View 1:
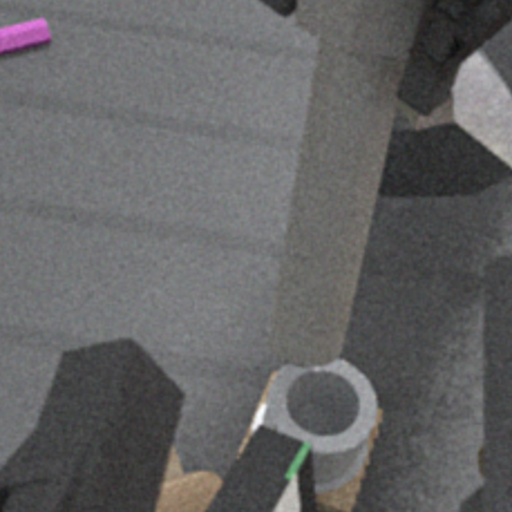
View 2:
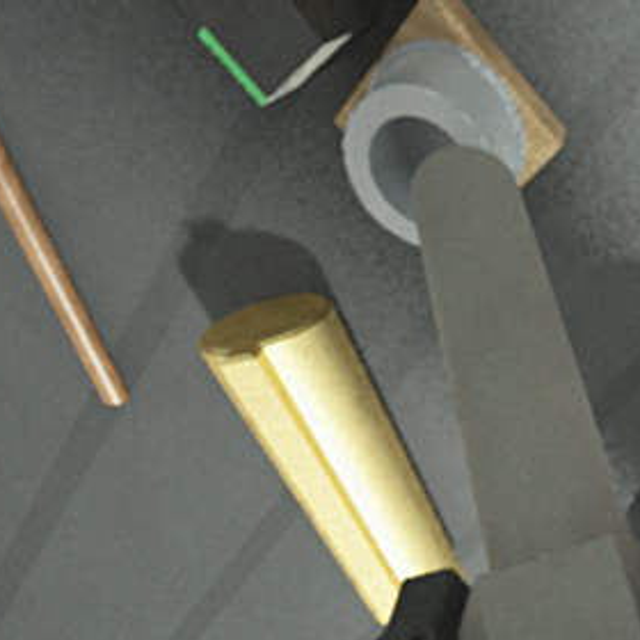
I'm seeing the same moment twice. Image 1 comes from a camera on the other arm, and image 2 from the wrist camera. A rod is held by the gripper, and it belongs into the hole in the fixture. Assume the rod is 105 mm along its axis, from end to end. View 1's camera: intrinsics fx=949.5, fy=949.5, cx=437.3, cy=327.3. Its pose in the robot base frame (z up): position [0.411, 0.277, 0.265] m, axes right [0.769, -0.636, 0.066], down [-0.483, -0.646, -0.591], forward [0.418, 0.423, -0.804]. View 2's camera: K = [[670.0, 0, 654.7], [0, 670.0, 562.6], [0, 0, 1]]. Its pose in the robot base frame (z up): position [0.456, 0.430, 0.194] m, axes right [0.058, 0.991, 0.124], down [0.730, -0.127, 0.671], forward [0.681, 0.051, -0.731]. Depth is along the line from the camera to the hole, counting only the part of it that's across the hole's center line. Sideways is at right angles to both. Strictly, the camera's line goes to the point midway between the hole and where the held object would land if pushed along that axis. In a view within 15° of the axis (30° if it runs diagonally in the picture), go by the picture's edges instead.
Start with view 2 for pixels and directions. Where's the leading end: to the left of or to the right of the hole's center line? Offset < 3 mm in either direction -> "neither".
Right
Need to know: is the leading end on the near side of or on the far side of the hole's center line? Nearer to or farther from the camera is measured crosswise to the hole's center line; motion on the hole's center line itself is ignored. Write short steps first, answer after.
View 2: leading end at (464, 193), hole at (421, 174)
View 1: leading end at (303, 349), hole at (323, 402)
Let g be the gap along the axis, d the offset away from view 2's camera, and s the offset to the right in view 2
s ≈ 8.2 mm
In view 2 it looks -2.6 mm out along the axis: 0.46 g + 0.89 d - 0.05 s = -2.6
In view 1 it looks -10.0 mm across the axis (right is positive): 0.99 d - 0.14 s = -10.0
Solving: g = 12.5 mm, d = -8.9 mm
Answer: Near side
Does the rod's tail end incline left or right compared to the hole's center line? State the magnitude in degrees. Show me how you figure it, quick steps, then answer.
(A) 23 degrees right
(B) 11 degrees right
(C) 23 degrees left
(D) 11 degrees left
Leading end at (464, 193)
50 mm back along its center line: (515, 383)
If it were straight, that would be at (391, 333)
The difference has a component of 133.3 px right
At about 6.9 px/mm, that's 133.3 / 6.9 = 19.3 mm
Its tail end leans asin(19.3 / 50) = 23° that way, so its leading end points left
Answer: A
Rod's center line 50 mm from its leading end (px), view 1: (335, 189)
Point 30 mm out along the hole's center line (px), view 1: (342, 348)
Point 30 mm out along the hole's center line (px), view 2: (379, 240)
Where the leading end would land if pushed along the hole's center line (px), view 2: (477, 168)
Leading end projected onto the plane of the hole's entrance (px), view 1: (297, 372)
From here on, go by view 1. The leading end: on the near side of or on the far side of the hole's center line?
Far side
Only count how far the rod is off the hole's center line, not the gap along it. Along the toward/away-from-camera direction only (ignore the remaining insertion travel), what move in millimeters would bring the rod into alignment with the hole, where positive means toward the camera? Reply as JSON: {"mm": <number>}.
{"mm": 7.2}
